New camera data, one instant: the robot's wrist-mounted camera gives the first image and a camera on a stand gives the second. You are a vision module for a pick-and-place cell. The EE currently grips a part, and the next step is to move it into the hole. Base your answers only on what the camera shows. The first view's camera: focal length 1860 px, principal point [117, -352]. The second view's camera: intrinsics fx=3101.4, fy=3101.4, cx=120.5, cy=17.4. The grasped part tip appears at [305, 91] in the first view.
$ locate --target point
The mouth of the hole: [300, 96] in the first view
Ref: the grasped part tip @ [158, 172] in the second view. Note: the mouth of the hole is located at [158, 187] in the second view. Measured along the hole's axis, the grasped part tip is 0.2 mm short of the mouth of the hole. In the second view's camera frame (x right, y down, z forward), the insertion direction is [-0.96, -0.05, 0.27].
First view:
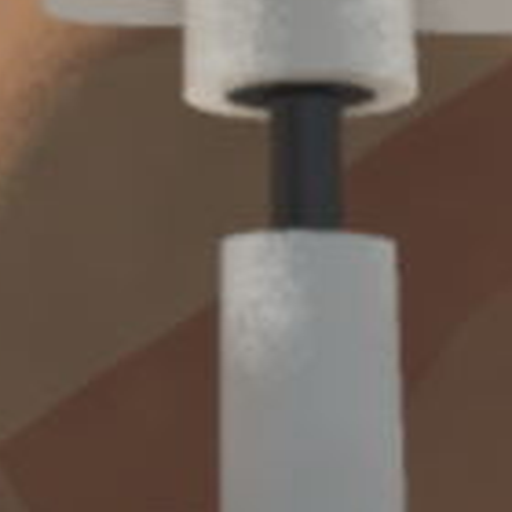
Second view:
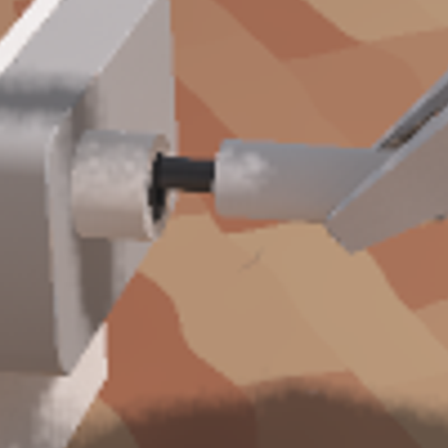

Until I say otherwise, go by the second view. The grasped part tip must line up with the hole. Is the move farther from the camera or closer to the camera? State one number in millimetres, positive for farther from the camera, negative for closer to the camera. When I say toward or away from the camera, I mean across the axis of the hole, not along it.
1
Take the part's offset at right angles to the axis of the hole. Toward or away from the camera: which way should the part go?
Away from the camera
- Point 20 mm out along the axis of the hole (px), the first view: [310, 377]
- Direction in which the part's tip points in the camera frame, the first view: [0.03, -0.90, 0.43]
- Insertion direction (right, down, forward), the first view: [0.01, -0.90, 0.43]
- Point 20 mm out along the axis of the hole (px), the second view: [278, 195]
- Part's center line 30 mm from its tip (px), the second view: [340, 186]
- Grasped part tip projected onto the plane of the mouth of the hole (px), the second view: [157, 172]
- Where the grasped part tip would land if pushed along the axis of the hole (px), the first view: [305, 88]
